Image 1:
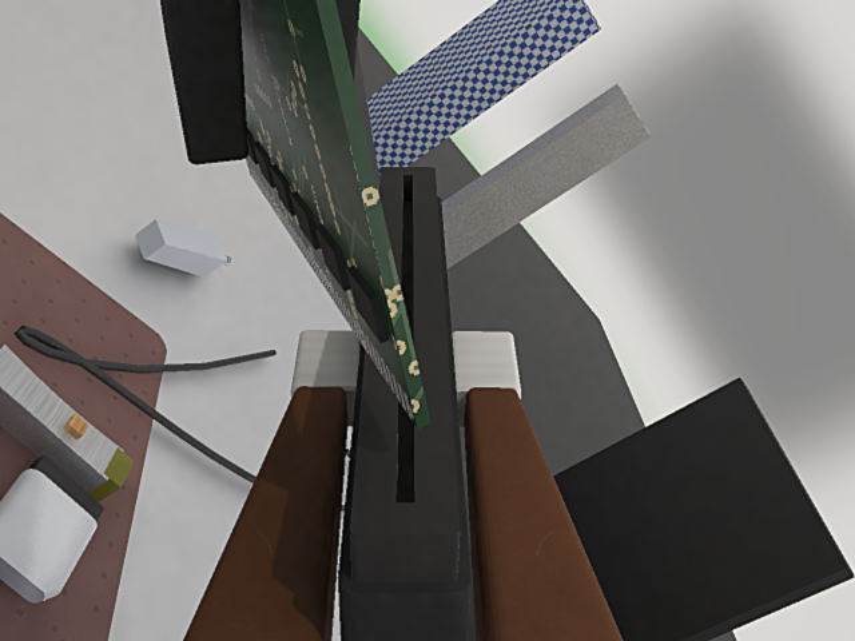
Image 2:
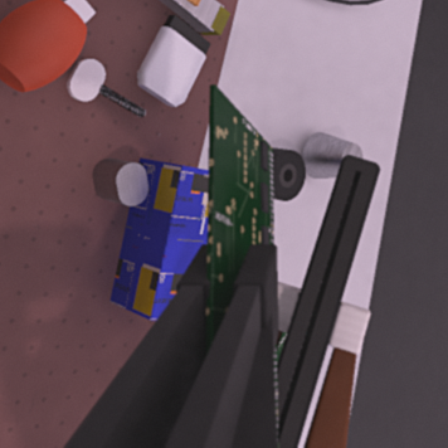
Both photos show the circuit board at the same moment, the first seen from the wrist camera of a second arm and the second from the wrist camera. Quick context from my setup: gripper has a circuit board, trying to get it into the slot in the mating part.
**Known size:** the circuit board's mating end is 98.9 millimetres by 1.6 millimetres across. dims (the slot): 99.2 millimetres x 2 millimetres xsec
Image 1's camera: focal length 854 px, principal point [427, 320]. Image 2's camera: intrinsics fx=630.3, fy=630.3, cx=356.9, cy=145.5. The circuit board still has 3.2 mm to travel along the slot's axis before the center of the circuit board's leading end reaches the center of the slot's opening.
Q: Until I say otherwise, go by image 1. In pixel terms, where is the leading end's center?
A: [313, 262]

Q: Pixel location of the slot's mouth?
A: [407, 286]

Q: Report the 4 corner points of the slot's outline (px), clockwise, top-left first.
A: [403, 178], [413, 178], [414, 489], [396, 488]

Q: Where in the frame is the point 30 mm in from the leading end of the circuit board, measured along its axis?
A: [260, 74]

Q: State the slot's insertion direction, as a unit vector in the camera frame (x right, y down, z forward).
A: [-0.02, 0.86, 0.50]

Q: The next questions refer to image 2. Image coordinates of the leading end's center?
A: [273, 293]

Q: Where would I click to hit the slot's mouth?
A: [315, 312]

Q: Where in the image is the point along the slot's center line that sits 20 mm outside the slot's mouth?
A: [314, 312]

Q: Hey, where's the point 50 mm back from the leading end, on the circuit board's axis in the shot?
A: [218, 276]

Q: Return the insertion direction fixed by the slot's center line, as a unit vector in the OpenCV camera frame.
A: [-0.05, 0.26, 0.96]

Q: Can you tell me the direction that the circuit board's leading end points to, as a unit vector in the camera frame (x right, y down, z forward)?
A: [0.15, 0.31, 0.94]

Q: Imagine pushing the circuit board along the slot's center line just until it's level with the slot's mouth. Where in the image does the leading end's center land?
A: [274, 293]

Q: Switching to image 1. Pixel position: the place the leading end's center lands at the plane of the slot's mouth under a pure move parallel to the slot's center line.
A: [314, 280]

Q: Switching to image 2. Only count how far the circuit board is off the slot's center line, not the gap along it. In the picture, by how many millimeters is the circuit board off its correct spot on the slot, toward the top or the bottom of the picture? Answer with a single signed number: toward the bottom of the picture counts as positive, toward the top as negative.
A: -6.0 mm

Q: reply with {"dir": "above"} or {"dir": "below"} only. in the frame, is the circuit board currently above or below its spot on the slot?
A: {"dir": "above"}

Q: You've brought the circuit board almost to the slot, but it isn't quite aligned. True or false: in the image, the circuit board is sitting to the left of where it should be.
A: True

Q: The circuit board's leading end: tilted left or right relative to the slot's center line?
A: Right

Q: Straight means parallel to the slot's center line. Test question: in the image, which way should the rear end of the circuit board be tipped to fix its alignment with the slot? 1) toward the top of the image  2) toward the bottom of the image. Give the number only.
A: 2

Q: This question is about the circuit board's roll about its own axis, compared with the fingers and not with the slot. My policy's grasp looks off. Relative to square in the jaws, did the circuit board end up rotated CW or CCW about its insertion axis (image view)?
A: CCW

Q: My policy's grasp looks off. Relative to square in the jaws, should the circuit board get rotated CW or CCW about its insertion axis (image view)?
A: CW

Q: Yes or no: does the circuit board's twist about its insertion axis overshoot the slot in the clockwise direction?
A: No

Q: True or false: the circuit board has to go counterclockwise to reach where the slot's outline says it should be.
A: False.
